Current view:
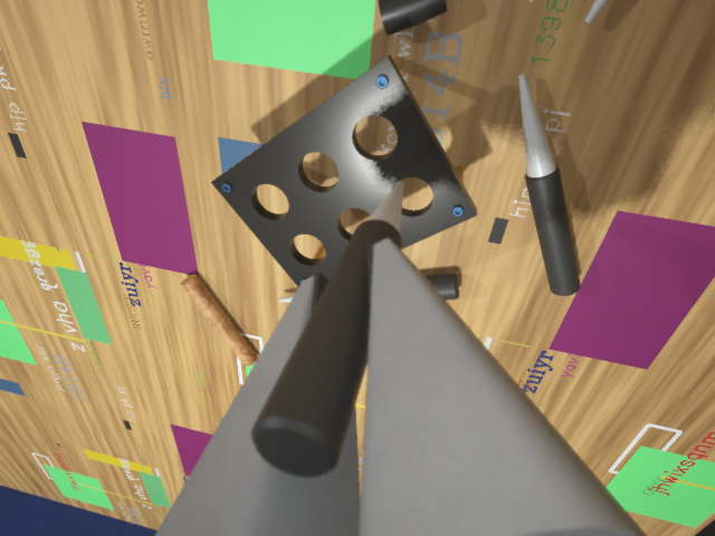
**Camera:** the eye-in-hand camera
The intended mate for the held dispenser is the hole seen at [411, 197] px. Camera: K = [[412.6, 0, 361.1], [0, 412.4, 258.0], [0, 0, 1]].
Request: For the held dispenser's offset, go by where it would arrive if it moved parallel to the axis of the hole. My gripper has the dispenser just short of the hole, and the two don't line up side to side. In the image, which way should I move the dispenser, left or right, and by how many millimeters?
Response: Right, 5.3 mm

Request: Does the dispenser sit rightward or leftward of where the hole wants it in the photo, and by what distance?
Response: Leftward, 5.3 mm

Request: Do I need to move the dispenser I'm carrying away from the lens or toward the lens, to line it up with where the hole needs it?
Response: I need to move it away from the lens.

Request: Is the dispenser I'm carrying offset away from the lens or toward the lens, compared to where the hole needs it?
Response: It's offset toward the lens.

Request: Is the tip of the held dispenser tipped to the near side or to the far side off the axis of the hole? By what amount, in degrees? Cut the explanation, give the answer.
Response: 0.5° to the far side

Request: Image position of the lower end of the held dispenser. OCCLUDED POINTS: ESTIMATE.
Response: (400, 184)

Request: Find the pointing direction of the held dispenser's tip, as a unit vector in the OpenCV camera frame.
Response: [0.23, -0.53, 0.82]

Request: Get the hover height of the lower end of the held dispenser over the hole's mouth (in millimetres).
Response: 8.6

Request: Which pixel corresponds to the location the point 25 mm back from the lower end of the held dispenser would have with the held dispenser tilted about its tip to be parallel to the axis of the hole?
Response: (390, 215)

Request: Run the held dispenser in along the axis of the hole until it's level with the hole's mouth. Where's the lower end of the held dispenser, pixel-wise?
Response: (403, 175)
